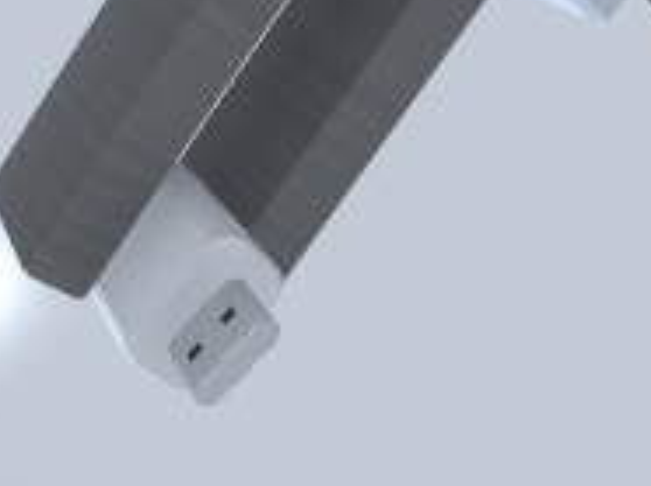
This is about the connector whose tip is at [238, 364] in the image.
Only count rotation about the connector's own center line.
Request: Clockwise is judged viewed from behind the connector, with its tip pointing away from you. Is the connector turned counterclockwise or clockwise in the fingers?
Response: counterclockwise
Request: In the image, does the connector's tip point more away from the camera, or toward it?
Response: toward
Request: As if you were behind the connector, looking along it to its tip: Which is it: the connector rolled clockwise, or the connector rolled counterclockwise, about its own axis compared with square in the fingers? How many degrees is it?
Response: counterclockwise, 9.0°
